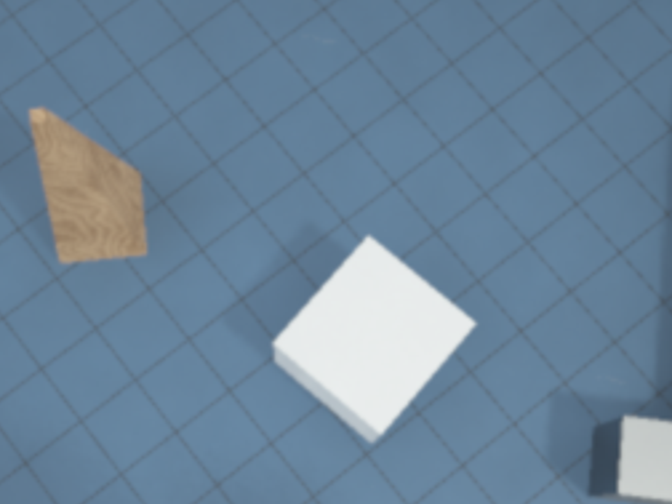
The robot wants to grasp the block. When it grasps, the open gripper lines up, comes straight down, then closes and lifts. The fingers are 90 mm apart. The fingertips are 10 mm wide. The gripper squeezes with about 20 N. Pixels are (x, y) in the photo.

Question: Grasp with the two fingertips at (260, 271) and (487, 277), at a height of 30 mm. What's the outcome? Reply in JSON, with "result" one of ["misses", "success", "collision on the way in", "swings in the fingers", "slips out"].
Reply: {"result": "slips out"}
